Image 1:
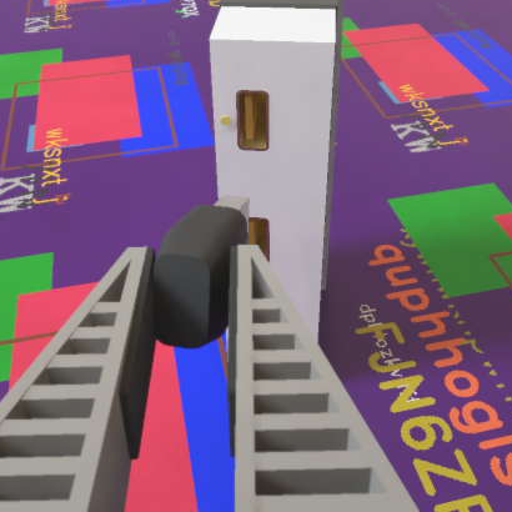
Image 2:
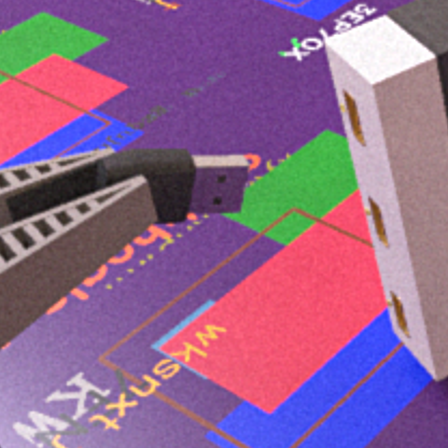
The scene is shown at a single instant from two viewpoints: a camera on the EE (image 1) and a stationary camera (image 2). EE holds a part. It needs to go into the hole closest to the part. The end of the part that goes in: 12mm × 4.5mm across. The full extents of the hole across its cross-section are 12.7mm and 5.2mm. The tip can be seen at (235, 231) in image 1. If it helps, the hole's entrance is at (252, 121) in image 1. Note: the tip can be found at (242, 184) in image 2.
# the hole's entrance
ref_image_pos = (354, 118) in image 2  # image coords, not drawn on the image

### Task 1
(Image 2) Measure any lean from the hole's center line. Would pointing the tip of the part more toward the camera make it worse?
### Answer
No
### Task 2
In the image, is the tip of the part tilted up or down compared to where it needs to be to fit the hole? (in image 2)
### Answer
down
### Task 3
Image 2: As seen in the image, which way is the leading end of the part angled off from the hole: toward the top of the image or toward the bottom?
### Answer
bottom
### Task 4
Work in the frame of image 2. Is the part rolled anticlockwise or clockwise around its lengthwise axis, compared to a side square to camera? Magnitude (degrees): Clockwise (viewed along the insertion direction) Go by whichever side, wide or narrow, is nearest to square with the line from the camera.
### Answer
30.2 degrees clockwise
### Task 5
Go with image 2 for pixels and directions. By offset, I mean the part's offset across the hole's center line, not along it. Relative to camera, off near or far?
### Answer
Far
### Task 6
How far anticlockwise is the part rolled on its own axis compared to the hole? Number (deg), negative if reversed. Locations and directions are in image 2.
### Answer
0.4
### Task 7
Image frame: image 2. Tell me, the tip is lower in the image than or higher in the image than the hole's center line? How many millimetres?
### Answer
3.1 mm lower
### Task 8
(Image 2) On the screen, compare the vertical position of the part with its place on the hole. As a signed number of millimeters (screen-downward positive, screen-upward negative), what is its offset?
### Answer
+3.1 mm
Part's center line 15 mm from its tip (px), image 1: (211, 262)
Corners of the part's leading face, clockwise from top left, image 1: (223, 194), (250, 197), (246, 267), (220, 264)
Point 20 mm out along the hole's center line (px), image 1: (240, 183)
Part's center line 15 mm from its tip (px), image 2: (171, 185)
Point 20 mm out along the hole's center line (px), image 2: (272, 154)
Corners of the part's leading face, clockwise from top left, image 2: (244, 154), (250, 164), (241, 213), (235, 202)
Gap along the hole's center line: 27.8 mm
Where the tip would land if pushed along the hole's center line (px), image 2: (357, 132)
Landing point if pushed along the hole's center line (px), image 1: (252, 138)
